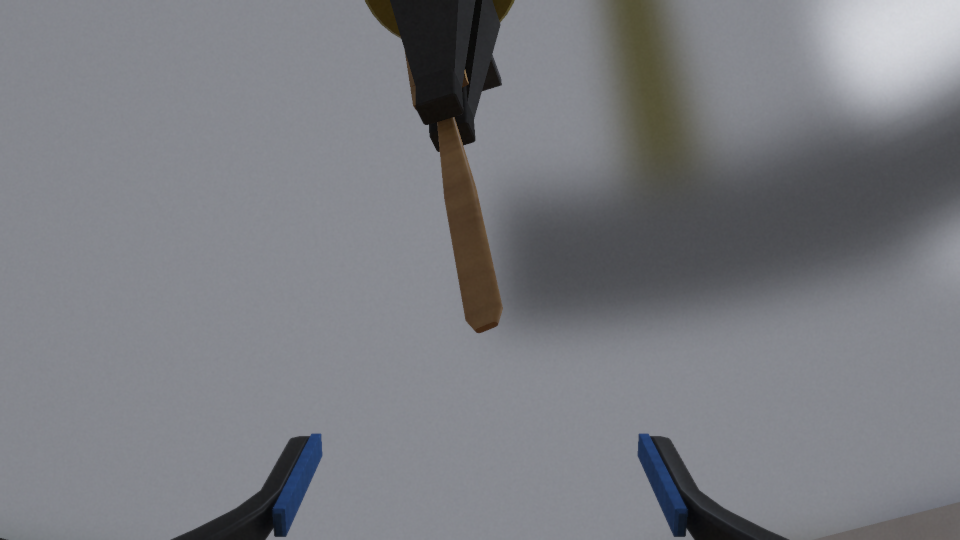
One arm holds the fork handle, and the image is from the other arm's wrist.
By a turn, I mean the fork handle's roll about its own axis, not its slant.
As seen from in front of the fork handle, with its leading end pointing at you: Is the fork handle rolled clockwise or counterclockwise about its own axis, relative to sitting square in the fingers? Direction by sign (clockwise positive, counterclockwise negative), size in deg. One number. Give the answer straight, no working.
-7
